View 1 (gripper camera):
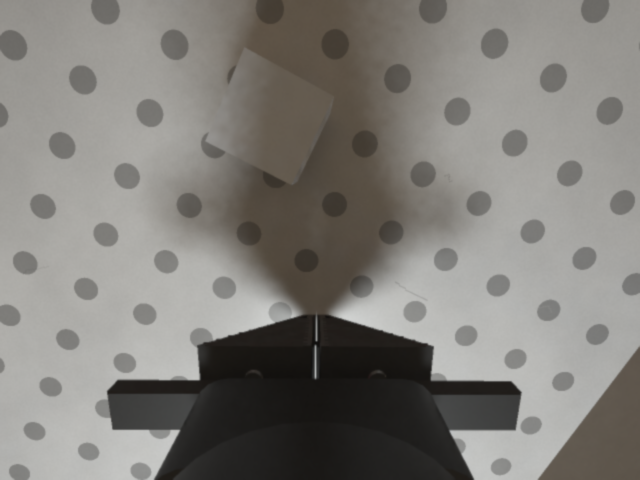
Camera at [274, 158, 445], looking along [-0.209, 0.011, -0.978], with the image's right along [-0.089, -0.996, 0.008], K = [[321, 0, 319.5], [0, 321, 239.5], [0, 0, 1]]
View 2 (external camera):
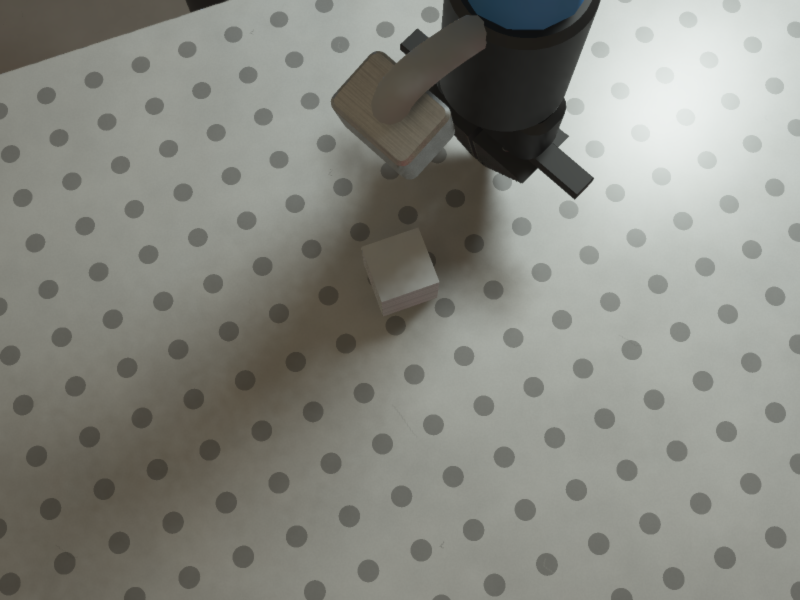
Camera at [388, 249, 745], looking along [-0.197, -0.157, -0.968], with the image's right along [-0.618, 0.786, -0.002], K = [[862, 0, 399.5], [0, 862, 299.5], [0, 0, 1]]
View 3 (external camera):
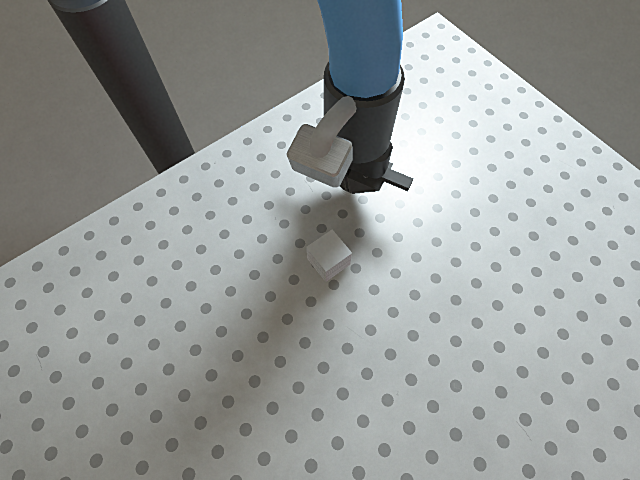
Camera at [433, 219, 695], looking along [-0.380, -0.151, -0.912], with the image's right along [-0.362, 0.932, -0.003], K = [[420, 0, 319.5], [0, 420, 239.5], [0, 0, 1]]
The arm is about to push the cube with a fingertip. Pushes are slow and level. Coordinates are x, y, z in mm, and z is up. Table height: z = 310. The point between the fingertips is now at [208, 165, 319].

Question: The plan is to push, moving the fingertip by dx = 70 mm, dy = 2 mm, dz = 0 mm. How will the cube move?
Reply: It slides, and turns counterclockwise by about 20° (seen from above).
